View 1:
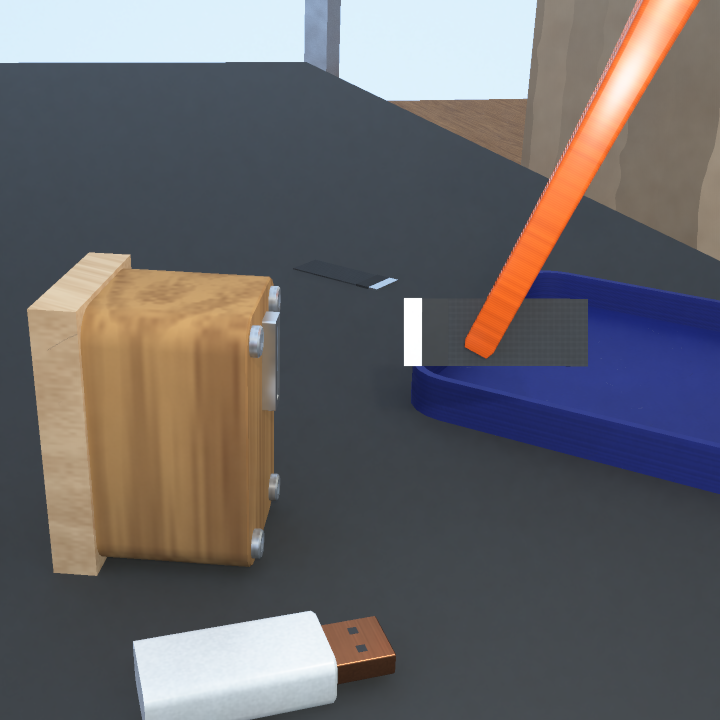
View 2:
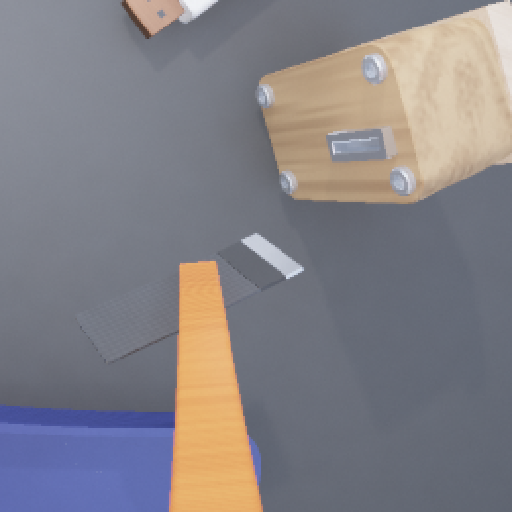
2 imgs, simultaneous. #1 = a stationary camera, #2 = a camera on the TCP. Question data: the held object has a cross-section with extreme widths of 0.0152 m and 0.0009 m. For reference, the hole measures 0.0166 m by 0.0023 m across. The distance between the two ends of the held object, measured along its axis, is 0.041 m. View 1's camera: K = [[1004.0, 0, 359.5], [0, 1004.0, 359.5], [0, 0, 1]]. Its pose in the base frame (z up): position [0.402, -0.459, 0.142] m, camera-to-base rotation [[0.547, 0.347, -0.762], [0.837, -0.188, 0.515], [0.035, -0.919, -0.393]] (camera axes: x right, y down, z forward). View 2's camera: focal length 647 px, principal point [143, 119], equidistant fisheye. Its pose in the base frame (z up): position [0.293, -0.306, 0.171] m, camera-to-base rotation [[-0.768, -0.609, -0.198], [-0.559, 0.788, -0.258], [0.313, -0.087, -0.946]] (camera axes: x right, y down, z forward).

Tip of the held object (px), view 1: [403, 332]
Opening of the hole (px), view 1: [277, 362]
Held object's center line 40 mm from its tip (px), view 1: [581, 332]
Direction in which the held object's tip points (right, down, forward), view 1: [-1.00, 0.00, 0.02]
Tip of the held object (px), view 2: [278, 251]
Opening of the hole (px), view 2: [354, 146]
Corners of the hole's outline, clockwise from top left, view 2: [332, 143], [376, 139], [379, 149], [334, 153]
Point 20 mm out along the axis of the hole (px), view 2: [281, 173]
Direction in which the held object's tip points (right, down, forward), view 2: [0.88, -0.31, 0.36]
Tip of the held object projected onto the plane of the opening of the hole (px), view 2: [378, 208]
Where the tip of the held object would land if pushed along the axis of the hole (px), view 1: [287, 325]
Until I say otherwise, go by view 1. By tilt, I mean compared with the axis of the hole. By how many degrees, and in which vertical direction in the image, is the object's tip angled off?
3° down
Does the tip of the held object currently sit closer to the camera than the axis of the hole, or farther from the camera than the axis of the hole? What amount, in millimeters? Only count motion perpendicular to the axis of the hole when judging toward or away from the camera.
Farther, 12.0 mm
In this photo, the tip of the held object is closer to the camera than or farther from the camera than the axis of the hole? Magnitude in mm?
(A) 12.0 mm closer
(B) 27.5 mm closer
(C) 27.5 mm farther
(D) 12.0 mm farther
D
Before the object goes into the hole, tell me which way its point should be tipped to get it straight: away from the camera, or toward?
Away
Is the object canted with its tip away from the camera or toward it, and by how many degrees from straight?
Tip toward the camera, 2°
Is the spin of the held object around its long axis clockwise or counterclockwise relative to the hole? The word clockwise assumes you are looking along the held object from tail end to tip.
Clockwise
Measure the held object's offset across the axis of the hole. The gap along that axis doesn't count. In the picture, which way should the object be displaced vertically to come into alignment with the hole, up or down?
Down
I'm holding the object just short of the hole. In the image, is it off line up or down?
up
